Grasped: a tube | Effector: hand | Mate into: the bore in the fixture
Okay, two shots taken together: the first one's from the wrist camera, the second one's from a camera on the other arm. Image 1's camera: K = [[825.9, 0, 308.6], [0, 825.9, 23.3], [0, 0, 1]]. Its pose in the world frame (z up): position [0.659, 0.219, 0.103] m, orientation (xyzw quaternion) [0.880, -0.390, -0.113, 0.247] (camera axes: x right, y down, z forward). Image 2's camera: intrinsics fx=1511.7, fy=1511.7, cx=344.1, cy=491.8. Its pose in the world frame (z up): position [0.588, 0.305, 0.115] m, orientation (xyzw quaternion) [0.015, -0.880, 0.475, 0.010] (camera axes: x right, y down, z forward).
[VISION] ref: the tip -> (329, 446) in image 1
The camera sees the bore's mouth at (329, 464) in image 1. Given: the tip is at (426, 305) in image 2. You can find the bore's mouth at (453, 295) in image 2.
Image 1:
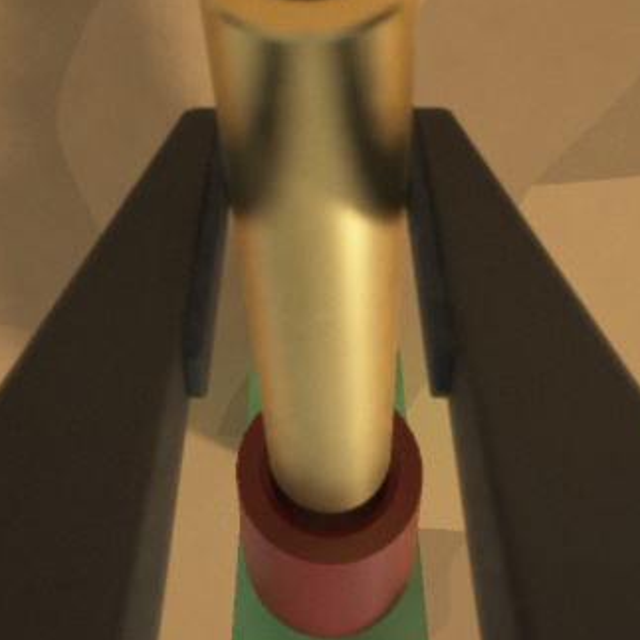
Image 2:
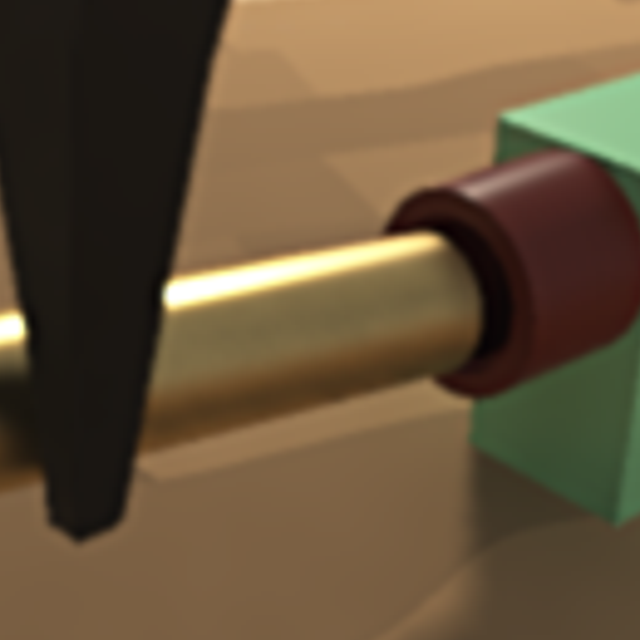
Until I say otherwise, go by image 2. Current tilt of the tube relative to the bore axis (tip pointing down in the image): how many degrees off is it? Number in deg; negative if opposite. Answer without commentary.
+5.8
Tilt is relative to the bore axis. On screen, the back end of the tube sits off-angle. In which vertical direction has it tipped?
Up
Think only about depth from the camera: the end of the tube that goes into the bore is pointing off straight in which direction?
Away from the camera
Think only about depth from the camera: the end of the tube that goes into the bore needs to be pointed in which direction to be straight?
Toward the camera
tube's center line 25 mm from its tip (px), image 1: (325, 353)
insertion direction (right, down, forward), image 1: [0.01, 0.85, 0.52]
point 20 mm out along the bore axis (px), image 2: (327, 343)
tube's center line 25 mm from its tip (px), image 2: (267, 341)
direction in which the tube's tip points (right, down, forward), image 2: [0.72, -0.23, 0.66]
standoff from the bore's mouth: 4.4 mm
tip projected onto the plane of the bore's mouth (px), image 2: (453, 295)
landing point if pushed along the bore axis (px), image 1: (329, 464)
